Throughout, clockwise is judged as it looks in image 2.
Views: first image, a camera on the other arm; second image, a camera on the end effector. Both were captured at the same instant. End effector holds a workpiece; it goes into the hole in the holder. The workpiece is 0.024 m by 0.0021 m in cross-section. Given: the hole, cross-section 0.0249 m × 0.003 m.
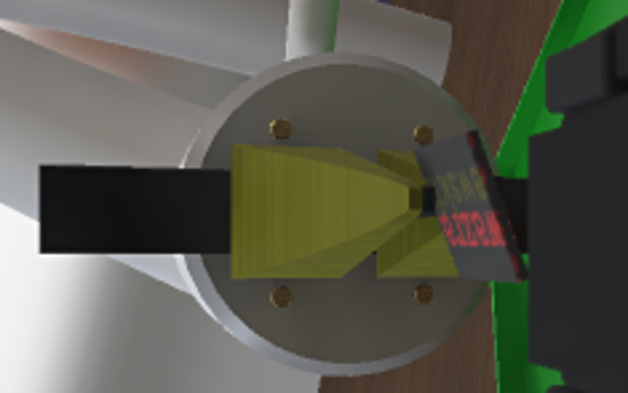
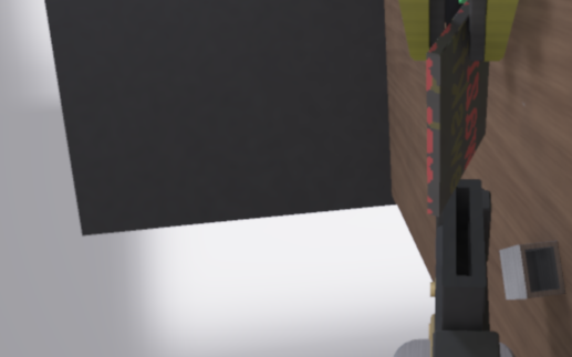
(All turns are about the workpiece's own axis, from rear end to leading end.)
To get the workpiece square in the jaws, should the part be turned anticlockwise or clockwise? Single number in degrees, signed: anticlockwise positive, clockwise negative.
21

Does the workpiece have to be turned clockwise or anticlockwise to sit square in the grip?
Anticlockwise
